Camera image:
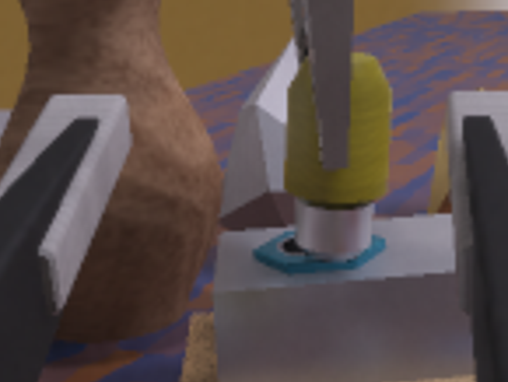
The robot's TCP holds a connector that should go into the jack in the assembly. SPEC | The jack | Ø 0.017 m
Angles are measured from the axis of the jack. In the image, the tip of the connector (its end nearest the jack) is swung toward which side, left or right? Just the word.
left
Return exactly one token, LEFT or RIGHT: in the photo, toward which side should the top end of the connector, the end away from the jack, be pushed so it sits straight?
LEFT
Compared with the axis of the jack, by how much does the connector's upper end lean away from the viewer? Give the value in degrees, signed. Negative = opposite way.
-2
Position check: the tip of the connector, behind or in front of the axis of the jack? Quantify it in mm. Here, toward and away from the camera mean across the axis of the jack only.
Unclear from this view: probably between 16 mm in front and 4 mm in front. I'd look again from closer, or from another side.
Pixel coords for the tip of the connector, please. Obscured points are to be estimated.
[332, 252]
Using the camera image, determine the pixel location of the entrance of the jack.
[319, 243]
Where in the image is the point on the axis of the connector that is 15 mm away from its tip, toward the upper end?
[335, 183]
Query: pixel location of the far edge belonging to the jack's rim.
[319, 233]
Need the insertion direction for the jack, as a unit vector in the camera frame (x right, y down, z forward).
[0.06, 1.00, 0.07]
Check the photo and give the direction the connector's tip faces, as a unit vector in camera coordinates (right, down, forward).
[-0.05, 0.99, 0.10]
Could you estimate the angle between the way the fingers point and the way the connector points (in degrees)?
6°
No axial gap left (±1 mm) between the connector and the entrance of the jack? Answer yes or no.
yes
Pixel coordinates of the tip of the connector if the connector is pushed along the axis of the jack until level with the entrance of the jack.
[332, 255]
